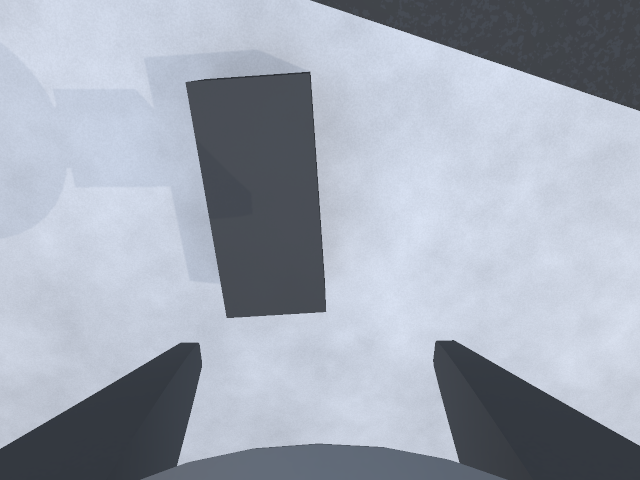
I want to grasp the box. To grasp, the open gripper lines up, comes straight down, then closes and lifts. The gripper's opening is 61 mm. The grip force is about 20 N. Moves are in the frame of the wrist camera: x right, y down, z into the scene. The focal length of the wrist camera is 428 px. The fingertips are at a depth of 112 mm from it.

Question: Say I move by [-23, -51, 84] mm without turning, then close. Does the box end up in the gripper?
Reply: Yes.
